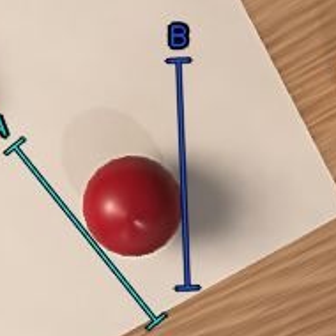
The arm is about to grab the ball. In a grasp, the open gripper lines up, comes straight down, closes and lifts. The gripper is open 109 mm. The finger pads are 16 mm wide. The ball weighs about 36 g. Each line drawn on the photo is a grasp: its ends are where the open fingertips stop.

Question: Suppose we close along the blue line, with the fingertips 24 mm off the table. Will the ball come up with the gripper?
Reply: No
